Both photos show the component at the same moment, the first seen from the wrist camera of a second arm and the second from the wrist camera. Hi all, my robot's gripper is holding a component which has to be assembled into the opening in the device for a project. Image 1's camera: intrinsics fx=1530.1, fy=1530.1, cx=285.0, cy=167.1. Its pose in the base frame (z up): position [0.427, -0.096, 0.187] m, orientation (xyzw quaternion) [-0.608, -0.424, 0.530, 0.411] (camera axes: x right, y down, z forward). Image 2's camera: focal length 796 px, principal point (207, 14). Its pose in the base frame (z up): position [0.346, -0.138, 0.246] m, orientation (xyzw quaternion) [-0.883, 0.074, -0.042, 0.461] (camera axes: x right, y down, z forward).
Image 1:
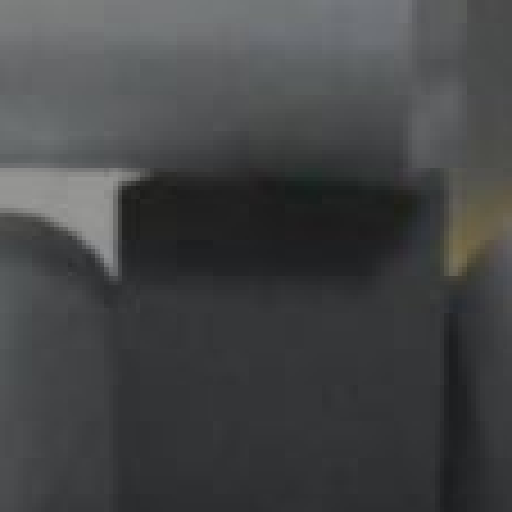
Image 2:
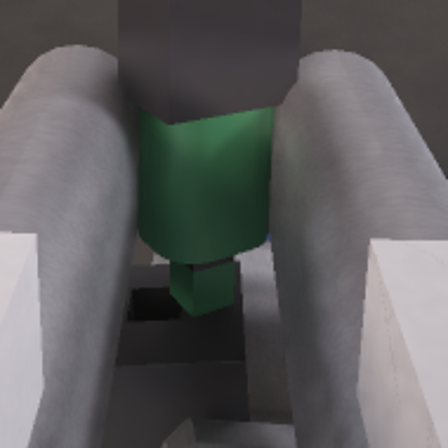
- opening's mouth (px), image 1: (315, 176)
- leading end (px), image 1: (303, 174)
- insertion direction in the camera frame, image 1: [-0.02, 1.00, 0.06]
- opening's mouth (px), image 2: (155, 303)
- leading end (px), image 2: (201, 299)
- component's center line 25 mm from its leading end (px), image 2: (207, 53)
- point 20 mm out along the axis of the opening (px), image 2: (137, 117)
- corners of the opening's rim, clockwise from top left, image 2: (131, 288), (182, 286), (180, 319), (126, 322)
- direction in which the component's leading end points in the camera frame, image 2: [-0.02, 0.98, 0.21]
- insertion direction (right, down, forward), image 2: [0.06, 0.96, 0.29]
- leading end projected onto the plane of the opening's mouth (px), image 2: (201, 303)
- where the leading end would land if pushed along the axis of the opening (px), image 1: (303, 182)

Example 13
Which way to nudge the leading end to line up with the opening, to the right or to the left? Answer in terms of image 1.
right

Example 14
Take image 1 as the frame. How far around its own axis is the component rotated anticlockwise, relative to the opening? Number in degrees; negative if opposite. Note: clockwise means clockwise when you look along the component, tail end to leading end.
31

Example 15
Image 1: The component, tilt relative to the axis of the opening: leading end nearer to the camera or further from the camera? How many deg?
further, 5°

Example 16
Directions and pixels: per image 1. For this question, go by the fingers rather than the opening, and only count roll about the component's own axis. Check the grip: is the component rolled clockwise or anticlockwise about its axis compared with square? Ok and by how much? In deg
anticlockwise, 31°

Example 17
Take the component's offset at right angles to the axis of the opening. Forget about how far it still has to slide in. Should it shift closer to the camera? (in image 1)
No

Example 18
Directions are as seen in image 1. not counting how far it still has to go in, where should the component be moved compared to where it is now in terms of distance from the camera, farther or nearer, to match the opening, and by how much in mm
farther, 4.5 mm

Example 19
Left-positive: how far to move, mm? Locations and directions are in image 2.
4.5 mm

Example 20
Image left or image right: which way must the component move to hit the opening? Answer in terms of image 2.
Image left
